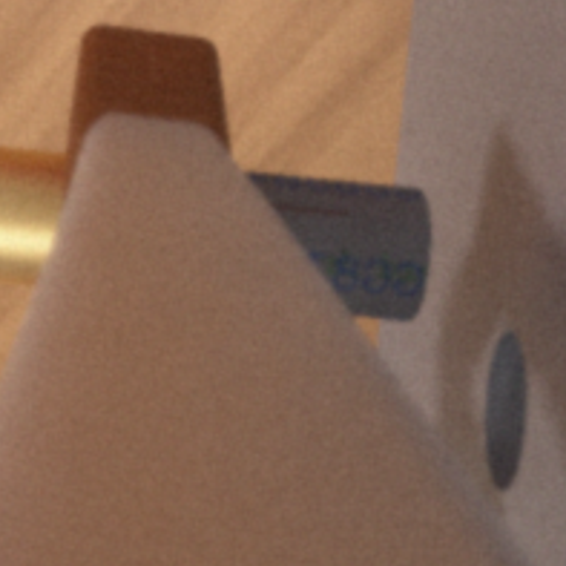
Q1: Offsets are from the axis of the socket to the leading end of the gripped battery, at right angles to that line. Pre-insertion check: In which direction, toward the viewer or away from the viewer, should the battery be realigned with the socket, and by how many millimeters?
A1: Toward the viewer, 5.4 mm

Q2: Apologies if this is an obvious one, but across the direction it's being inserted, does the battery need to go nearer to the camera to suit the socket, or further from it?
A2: nearer

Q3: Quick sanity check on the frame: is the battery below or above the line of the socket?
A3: Above
